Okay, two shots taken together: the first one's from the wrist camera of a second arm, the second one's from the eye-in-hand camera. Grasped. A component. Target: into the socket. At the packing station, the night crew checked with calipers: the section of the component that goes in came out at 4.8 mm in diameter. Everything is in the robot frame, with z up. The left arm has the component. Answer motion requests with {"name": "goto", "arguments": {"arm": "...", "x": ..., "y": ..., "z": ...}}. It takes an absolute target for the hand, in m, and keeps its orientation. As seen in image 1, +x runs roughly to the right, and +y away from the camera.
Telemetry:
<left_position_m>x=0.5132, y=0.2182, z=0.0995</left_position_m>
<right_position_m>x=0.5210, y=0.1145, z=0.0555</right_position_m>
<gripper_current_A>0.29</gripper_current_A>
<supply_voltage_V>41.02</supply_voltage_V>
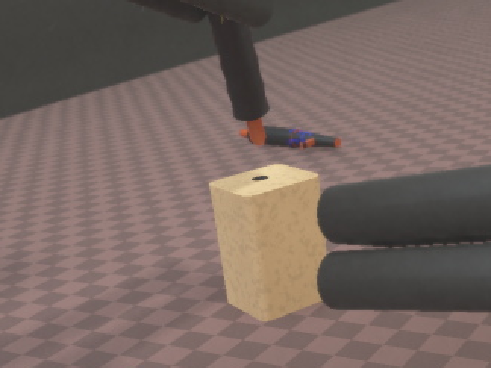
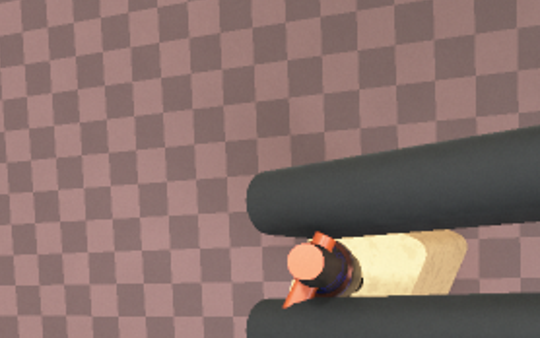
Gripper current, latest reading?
0.29 A
